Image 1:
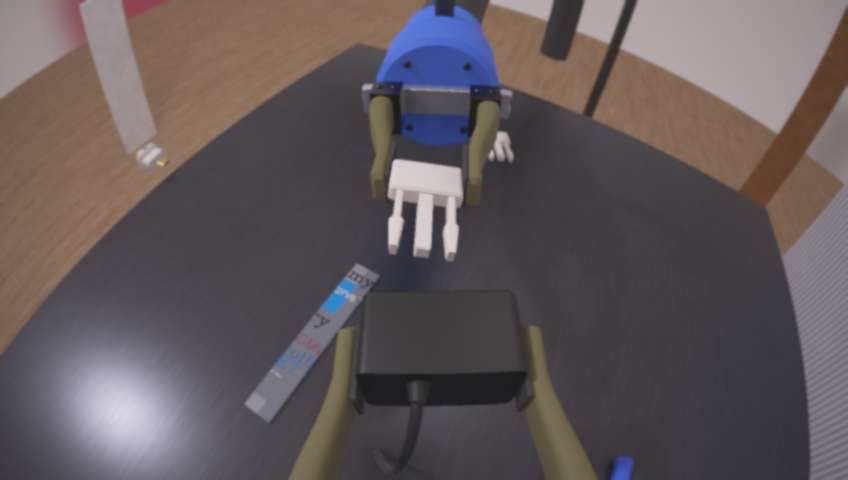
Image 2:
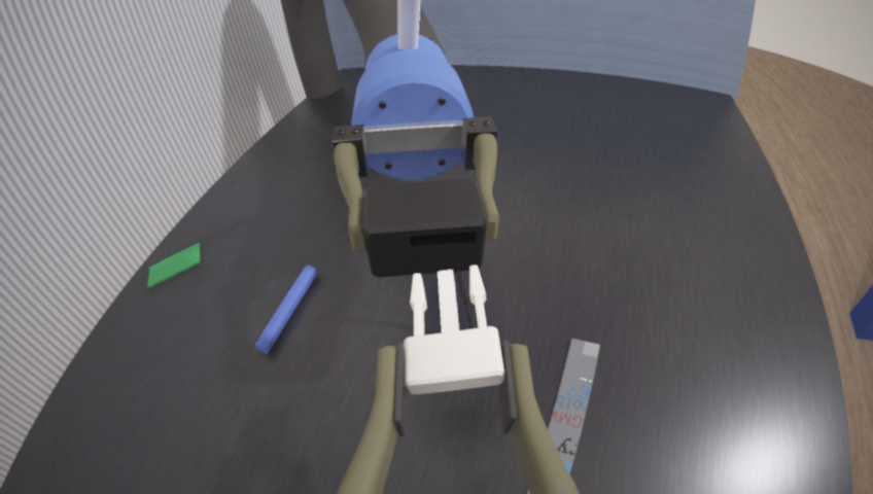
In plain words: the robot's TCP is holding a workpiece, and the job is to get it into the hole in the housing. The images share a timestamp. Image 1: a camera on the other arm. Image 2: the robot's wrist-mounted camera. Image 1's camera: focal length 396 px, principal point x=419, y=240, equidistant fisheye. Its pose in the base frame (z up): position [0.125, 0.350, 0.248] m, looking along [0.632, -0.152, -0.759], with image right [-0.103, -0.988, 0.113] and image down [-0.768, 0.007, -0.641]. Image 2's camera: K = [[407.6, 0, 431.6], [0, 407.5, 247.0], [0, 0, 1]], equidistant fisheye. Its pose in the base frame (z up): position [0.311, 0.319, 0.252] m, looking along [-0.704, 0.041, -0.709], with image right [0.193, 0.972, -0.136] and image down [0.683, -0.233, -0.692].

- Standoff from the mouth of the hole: 20.1 mm
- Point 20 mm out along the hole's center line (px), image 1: x=418, y=255
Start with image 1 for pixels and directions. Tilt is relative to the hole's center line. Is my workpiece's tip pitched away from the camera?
Yes.
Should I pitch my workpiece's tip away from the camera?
No.
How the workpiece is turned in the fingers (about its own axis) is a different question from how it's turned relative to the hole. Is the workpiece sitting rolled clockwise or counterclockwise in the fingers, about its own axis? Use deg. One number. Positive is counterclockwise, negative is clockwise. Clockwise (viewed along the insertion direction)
+9
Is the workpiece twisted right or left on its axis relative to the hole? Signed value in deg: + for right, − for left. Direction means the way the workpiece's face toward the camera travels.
+8
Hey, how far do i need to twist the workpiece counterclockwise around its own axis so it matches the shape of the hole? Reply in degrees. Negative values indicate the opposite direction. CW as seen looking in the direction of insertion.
-8
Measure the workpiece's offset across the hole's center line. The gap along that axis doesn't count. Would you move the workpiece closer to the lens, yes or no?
No
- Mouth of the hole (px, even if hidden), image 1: x=418, y=301
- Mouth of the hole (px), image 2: x=443, y=239
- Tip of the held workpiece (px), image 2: x=445, y=274
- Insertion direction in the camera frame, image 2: [-0.09, -0.72, 0.69]
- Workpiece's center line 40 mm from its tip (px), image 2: x=453, y=368
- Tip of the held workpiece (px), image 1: x=422, y=252
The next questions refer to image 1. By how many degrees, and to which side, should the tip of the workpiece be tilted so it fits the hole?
3° to the right
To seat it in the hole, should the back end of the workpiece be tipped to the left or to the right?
left
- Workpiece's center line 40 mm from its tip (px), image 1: x=426, y=178
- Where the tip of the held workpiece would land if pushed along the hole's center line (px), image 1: x=422, y=299
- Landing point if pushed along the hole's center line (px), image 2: x=440, y=237
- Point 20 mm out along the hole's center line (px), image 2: x=449, y=277
